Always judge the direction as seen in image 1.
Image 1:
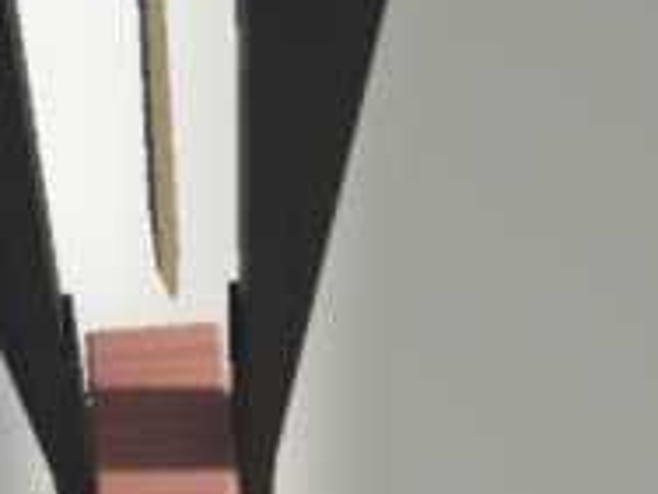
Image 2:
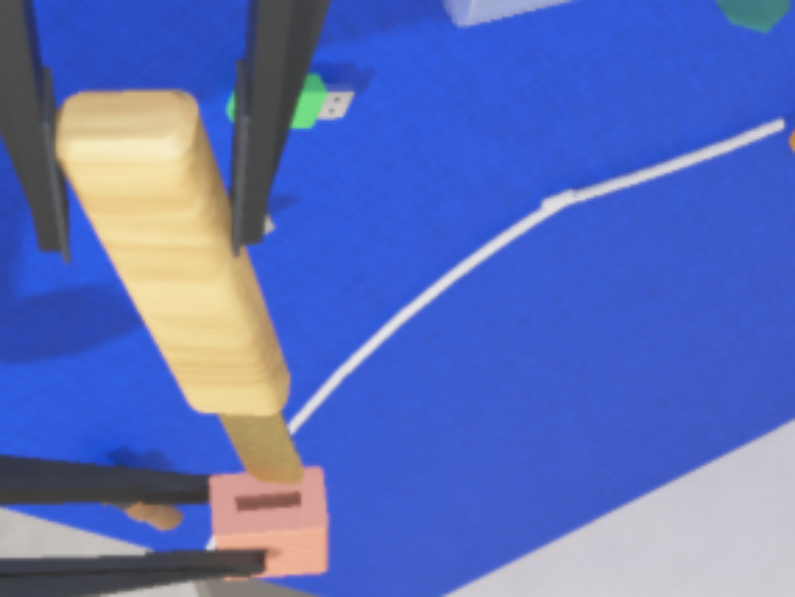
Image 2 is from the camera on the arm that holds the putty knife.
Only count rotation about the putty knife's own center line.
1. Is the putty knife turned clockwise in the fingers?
No
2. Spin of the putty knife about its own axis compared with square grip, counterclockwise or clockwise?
Counterclockwise
